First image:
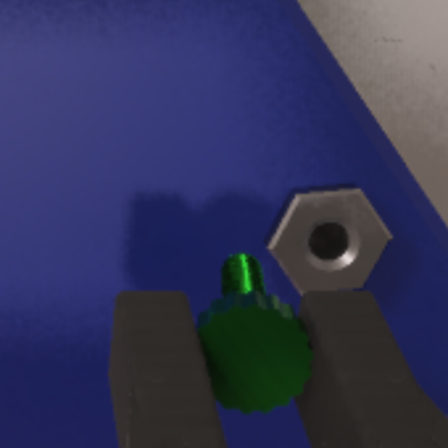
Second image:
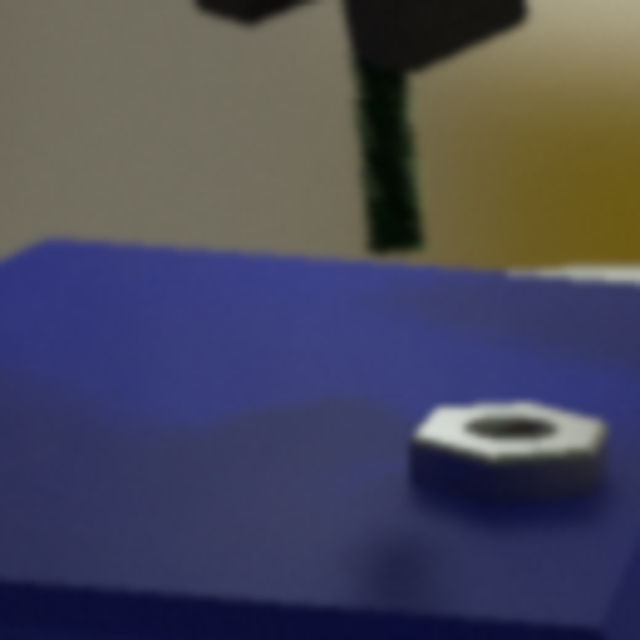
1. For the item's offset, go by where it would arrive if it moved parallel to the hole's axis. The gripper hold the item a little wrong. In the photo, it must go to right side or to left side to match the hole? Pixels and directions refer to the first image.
Right side

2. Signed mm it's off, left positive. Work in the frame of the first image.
10.6 mm

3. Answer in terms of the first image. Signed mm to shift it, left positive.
-10.6 mm

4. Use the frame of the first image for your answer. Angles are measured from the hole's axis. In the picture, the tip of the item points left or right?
right

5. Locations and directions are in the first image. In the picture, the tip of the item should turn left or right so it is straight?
left

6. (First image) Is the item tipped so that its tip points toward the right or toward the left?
Its tip points toward the right.

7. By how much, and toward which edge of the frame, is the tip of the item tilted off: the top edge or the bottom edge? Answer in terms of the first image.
3° toward the top edge

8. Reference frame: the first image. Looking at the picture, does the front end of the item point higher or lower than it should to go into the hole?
higher
